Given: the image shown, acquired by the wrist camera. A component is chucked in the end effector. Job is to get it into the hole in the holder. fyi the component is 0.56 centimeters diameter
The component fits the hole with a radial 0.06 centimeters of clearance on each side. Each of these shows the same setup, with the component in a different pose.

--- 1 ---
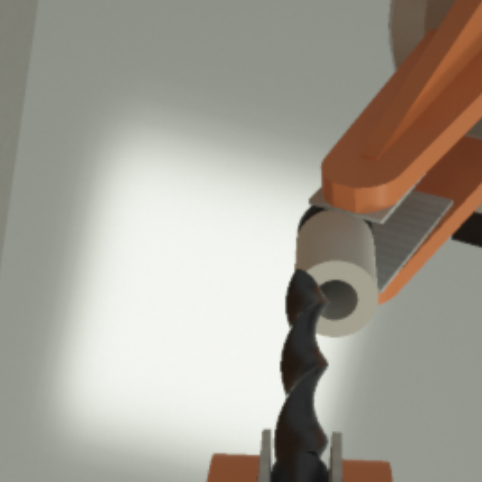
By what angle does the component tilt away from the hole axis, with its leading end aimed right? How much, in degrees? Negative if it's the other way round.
0
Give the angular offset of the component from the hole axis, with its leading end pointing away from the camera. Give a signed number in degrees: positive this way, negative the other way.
0
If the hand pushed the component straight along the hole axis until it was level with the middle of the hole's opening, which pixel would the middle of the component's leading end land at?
(309, 238)

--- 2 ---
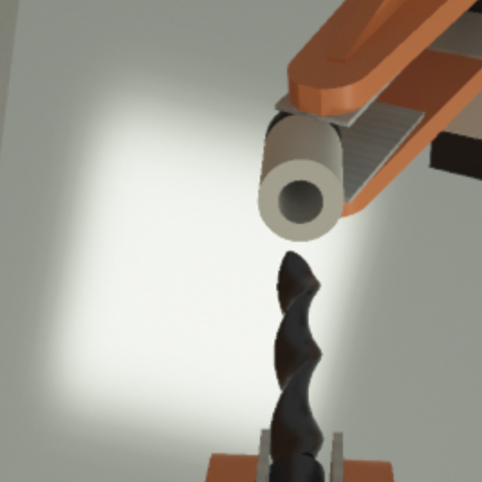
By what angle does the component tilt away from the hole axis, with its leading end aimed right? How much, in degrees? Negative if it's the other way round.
-1
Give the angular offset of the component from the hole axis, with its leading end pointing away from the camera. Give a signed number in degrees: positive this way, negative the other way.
-2
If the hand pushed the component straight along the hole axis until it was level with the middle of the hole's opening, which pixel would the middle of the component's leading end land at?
(302, 191)

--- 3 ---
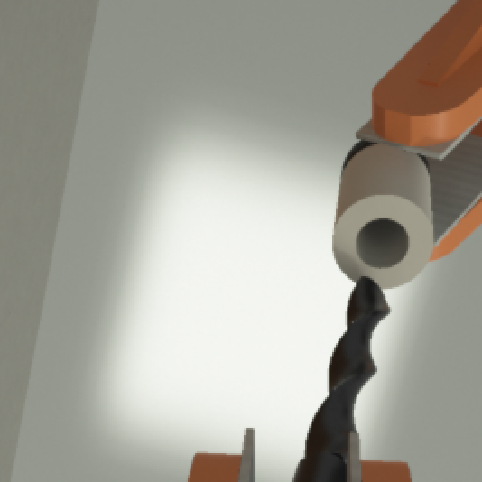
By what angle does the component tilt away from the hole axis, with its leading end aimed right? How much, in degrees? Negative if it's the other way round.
6
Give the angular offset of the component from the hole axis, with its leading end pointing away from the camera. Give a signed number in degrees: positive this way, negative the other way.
1
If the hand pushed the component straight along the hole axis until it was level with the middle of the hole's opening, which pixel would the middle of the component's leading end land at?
(373, 284)

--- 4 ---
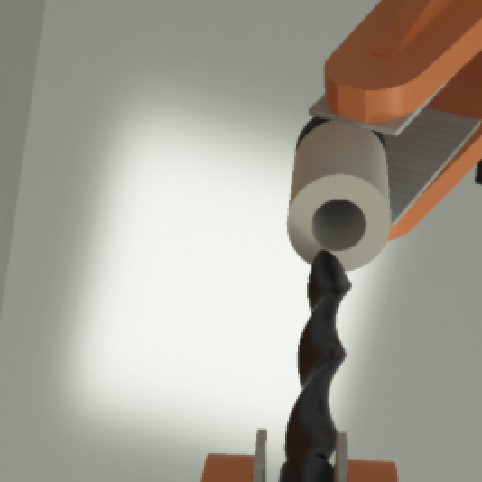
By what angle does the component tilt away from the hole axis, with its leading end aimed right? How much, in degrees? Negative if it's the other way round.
2
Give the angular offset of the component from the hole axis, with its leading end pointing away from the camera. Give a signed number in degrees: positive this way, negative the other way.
-3
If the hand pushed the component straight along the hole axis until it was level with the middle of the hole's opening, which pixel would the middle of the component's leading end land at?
(331, 265)

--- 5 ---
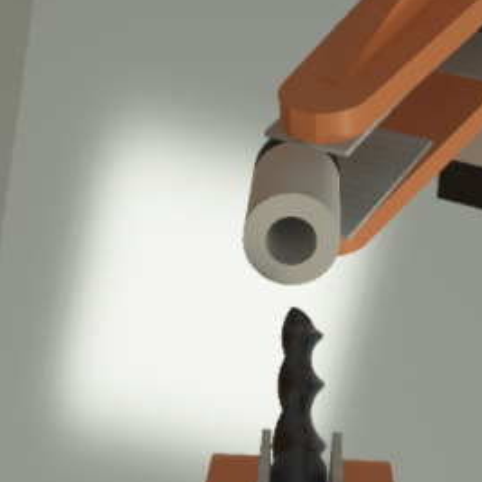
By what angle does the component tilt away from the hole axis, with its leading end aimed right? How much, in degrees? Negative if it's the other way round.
0
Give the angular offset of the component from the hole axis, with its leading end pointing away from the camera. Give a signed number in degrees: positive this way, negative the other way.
9
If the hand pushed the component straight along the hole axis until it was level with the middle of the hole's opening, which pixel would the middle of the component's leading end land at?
(303, 307)

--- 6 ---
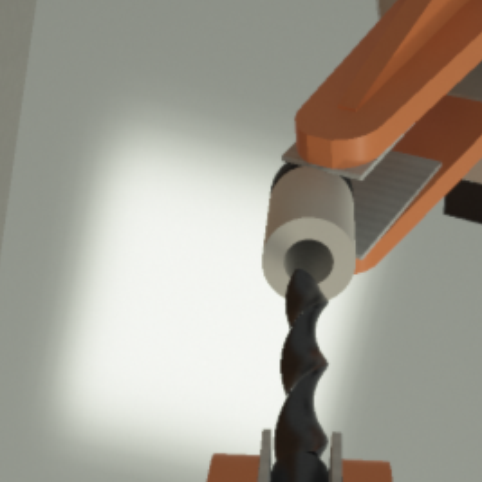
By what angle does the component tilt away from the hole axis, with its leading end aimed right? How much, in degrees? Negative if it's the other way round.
0
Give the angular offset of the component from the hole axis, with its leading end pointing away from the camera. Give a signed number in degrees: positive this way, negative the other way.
0
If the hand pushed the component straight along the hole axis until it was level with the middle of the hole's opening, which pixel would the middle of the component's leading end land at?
(308, 262)

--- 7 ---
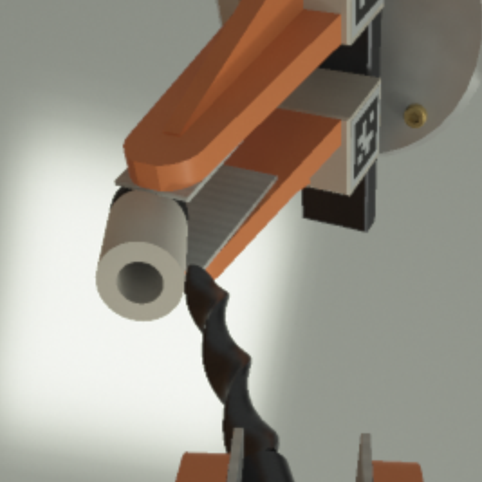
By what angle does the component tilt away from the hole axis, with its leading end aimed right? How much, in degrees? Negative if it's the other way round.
-9
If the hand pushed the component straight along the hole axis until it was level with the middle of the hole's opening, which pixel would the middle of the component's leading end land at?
(203, 237)

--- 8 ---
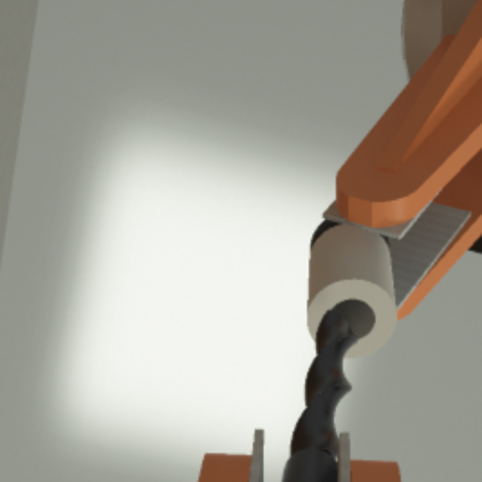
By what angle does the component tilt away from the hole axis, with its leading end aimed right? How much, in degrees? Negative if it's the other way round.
4
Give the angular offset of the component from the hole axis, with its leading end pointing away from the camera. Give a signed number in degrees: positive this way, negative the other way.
9
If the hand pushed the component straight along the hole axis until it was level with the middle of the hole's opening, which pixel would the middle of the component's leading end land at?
(338, 299)
